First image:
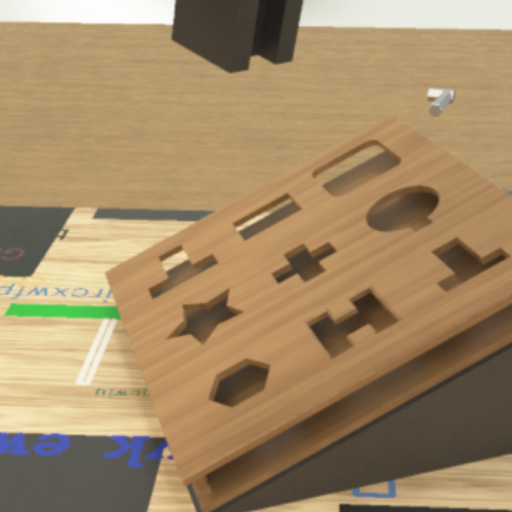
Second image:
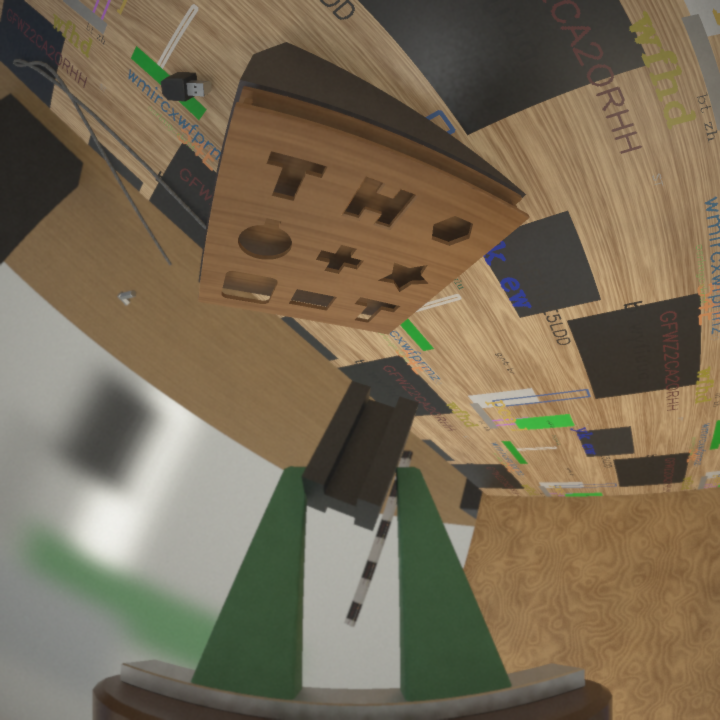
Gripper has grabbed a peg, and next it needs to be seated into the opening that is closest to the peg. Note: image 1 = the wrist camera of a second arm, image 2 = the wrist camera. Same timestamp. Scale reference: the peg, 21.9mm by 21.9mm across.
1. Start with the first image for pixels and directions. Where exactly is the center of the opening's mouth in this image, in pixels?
(350, 320)
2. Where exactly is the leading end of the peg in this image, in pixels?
(232, 50)
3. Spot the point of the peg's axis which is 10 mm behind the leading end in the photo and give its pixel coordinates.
(237, 10)
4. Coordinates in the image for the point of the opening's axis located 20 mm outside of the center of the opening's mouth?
(328, 269)
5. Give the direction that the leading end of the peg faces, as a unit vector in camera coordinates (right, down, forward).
[-0.18, 0.75, 0.63]
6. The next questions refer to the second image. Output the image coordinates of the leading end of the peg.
(381, 412)
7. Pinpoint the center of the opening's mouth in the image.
(379, 205)
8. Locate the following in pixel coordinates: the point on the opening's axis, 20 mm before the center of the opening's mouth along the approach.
(382, 240)
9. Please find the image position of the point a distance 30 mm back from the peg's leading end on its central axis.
(347, 489)
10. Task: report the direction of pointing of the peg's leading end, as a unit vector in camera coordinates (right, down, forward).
[0.36, -0.66, 0.66]
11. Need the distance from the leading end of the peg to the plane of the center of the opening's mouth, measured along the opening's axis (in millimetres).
87 mm
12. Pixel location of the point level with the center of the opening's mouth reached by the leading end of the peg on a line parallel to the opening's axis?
(369, 215)
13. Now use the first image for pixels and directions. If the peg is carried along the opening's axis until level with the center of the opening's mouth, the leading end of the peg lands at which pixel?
(344, 307)
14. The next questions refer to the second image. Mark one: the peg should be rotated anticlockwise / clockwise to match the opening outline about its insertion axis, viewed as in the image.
clockwise
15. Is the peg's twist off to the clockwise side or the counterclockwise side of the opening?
counterclockwise
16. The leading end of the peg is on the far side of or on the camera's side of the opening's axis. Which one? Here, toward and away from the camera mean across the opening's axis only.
Far side
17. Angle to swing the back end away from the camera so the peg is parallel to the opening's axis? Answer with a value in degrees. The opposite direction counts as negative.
+25
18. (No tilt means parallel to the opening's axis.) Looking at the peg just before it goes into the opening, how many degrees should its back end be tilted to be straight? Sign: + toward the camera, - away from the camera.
-25°
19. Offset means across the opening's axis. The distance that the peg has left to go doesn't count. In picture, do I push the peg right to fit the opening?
Yes
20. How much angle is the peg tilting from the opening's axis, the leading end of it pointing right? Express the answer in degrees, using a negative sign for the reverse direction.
+21
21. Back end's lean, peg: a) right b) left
b
